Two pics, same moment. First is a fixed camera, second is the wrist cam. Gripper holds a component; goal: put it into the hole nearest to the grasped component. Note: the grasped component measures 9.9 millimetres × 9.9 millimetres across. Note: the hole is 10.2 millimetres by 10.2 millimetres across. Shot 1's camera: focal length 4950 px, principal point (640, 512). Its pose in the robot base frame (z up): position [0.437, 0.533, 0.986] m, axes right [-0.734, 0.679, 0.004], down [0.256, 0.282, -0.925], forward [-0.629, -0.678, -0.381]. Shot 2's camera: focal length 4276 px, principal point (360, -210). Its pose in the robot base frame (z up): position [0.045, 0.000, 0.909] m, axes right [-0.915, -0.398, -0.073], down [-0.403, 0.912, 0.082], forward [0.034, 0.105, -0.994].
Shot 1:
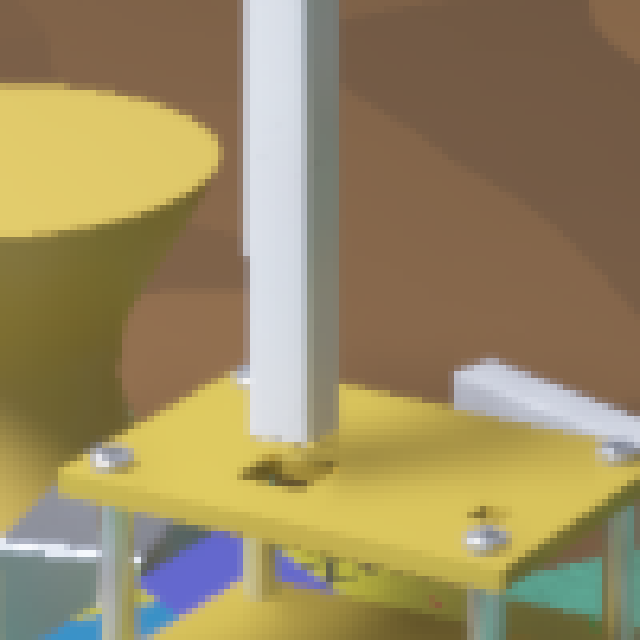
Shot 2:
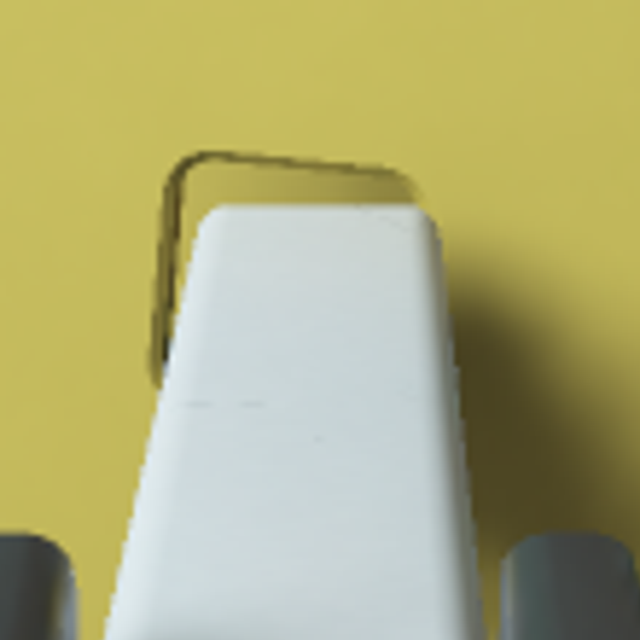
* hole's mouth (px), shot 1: (287, 470)
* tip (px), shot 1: (295, 431)
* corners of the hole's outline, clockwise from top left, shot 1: (236, 475), (276, 451), (339, 465), (299, 489)
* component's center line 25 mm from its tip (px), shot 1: (293, 254)
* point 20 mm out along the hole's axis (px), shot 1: (284, 333)
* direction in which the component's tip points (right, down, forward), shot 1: [-0.01, 0.95, 0.31]
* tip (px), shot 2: (319, 325)
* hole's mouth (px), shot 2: (288, 291)
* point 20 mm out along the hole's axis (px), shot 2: (240, 399)
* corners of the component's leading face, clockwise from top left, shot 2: (196, 204), (441, 204), (440, 446), (197, 446)
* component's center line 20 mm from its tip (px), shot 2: (313, 430)
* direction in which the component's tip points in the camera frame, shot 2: [0.00, -0.06, 1.00]
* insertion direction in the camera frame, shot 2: [0.07, -0.08, 0.99]
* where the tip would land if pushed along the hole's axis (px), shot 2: (329, 300)
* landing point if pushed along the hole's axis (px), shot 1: (295, 466)
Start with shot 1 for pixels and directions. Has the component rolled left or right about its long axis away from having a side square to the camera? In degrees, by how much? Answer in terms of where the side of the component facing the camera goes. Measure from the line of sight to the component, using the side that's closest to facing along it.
Unclear from this view: somewhere between 42° left and 1° left. A closer look or another angle would help.
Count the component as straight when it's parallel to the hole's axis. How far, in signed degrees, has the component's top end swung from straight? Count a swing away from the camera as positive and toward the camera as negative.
+4°
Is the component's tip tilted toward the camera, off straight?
Yes.
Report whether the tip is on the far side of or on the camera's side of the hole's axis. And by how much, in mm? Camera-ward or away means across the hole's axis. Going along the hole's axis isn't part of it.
1.3 mm to the far side
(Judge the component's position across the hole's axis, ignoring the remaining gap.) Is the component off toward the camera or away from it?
away
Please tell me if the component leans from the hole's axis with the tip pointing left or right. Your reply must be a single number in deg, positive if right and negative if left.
-1
